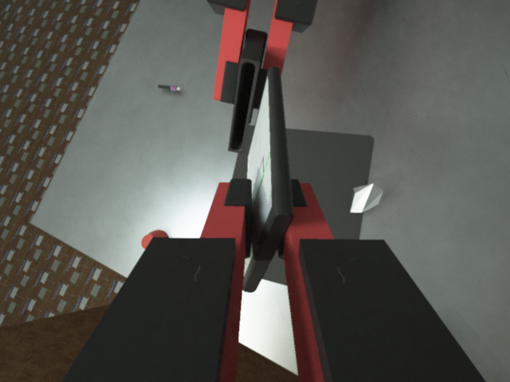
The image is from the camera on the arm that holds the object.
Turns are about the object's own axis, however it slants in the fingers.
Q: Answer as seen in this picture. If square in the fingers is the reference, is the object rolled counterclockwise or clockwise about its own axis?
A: clockwise
